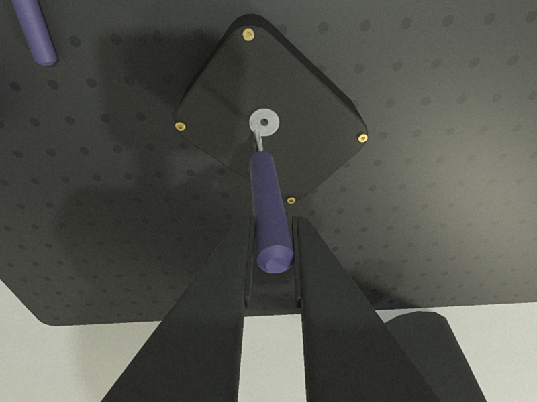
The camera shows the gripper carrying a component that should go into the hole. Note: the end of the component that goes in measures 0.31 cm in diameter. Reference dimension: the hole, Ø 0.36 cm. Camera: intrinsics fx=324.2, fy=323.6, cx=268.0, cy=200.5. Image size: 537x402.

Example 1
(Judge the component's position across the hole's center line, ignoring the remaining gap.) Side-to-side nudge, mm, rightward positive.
4 mm
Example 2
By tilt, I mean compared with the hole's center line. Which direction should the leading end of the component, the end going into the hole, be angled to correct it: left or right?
right
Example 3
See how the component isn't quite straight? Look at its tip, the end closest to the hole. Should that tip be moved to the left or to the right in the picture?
Right
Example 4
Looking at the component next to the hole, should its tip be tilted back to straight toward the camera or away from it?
Its tip should be tilted back toward the camera.
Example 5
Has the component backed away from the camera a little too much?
Yes
